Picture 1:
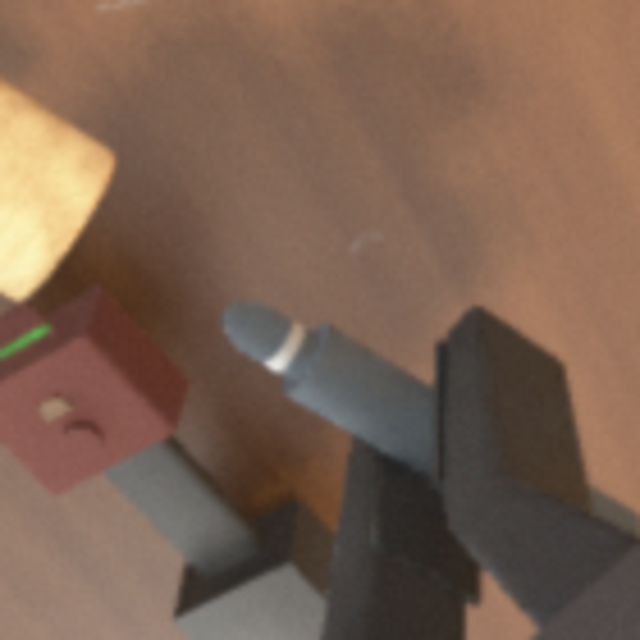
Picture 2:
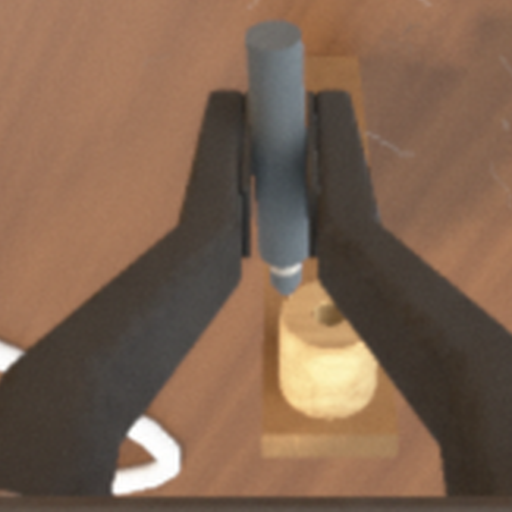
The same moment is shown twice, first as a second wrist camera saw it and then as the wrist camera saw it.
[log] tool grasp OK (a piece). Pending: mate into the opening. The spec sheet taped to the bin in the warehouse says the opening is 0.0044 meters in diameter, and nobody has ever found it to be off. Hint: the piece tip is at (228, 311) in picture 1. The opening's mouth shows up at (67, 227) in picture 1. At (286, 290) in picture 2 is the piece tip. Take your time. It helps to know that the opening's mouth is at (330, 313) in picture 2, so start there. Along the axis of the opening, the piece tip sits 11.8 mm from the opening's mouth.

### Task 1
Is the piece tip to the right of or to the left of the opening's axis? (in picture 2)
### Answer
left
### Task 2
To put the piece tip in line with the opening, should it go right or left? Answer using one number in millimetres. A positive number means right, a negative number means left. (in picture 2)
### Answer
5.7
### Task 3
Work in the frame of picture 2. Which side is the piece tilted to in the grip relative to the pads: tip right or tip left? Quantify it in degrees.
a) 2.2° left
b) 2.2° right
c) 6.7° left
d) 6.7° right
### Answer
b
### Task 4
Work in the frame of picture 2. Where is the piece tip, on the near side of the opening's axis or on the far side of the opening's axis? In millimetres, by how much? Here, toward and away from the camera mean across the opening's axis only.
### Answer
near side, 7.6 mm
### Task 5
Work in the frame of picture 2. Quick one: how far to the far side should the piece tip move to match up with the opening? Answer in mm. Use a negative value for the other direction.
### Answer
7.6
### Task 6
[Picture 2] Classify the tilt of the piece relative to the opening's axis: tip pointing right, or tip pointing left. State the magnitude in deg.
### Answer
right, 2.2°
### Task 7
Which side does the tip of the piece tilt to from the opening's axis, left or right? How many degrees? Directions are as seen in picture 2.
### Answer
right, 2.2°
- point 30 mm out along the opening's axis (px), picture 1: (379, 425)
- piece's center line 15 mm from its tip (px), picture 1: (394, 410)
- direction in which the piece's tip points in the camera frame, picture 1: [-0.80, -0.50, -0.33]
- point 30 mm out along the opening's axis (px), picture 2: (336, 136)
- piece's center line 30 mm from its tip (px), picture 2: (276, 92)
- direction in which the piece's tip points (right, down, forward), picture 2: [0.04, 0.83, 0.56]
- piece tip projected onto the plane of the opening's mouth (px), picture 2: (285, 355)
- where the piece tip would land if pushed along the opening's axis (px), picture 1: (91, 224)
